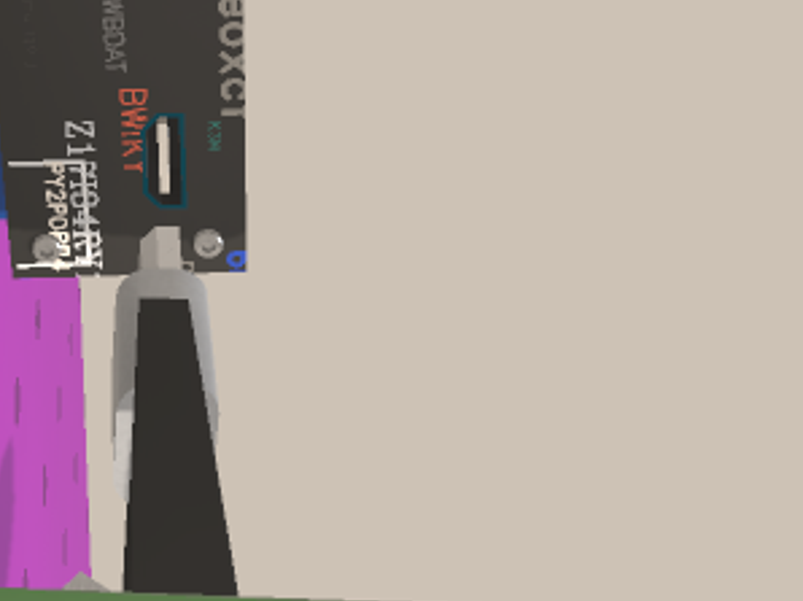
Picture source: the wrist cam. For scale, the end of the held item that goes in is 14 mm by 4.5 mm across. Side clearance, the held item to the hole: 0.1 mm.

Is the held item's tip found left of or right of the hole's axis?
Left

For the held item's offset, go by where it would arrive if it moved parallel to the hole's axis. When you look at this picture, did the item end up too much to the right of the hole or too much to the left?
left

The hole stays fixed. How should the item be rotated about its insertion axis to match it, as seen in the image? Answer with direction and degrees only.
counterclockwise 5 degrees

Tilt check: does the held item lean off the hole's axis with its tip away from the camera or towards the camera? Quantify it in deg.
2° towards

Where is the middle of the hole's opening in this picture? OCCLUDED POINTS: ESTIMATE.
[163, 161]

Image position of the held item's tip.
[156, 272]

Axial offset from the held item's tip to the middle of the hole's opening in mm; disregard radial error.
24 mm

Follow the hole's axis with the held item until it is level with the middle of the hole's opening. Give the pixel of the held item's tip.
[155, 162]
